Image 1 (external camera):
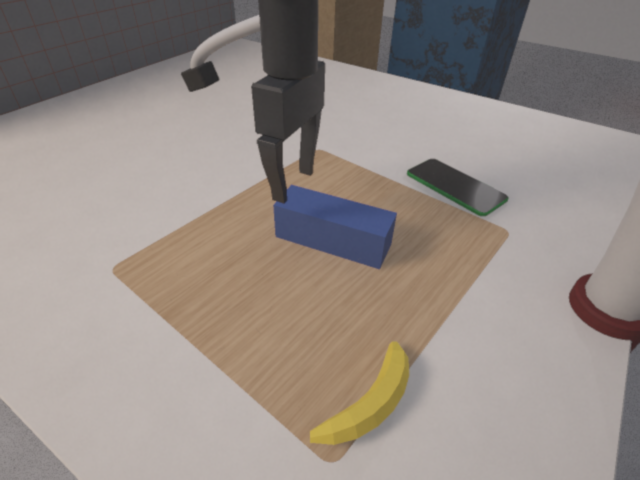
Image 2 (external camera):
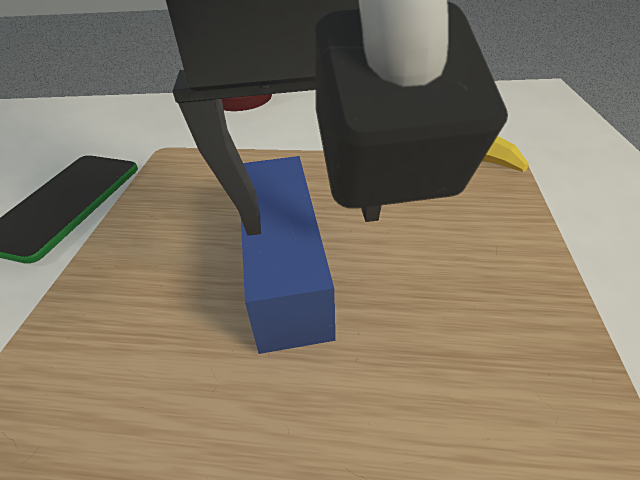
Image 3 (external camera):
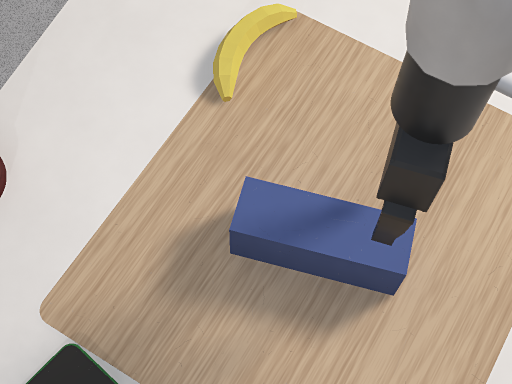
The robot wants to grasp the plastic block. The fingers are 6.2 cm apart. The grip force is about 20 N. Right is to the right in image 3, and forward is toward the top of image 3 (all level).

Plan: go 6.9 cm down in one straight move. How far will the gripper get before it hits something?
About 3.4 cm
